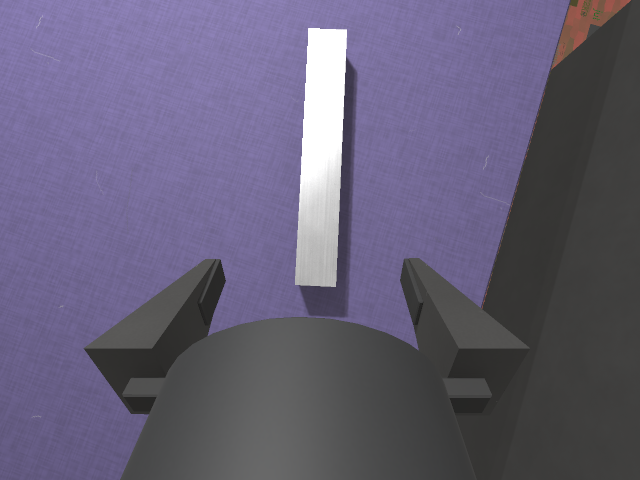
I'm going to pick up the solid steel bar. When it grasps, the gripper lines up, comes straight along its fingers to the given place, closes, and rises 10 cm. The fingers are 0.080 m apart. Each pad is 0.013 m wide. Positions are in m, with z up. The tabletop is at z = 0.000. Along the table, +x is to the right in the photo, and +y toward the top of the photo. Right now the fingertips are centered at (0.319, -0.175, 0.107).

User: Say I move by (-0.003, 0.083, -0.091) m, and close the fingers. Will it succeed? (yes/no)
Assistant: yes
